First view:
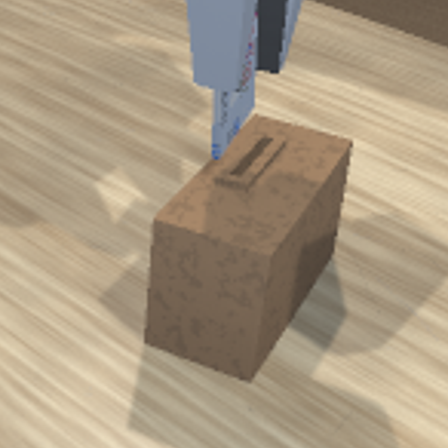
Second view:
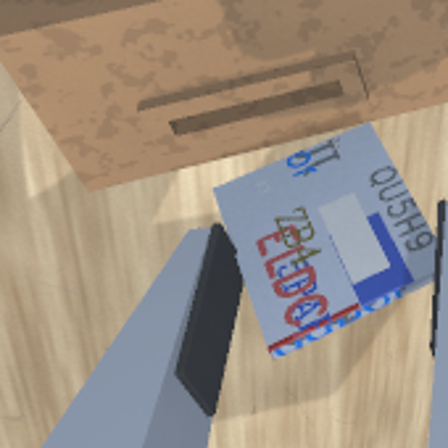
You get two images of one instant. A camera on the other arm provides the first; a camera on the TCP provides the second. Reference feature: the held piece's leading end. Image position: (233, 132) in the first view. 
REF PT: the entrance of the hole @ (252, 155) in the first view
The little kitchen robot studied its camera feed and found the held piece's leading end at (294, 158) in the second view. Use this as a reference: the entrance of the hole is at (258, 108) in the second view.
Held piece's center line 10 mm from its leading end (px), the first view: (234, 103)
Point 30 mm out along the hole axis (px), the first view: (262, 54)
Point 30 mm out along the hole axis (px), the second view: (263, 266)
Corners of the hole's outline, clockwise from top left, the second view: (167, 121), (339, 79), (344, 95), (176, 136)
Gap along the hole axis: 7.5 mm
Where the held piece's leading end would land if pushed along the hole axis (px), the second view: (292, 123)
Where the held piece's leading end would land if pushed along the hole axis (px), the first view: (231, 156)
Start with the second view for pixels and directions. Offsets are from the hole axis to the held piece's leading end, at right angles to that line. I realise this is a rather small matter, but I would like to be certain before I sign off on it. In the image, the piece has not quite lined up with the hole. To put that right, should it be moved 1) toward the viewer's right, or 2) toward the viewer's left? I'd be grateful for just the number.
2
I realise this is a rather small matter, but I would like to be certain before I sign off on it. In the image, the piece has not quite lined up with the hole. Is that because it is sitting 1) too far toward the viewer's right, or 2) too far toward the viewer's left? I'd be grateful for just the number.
1
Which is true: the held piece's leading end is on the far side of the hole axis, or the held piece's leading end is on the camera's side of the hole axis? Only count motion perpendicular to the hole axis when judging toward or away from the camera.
Far side
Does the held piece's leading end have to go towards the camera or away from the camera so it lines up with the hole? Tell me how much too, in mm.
3.7 mm towards
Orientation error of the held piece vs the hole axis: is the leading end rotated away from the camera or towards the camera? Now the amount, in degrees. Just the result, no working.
6 degrees away
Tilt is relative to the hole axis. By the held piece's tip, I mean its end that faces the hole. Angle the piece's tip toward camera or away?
toward
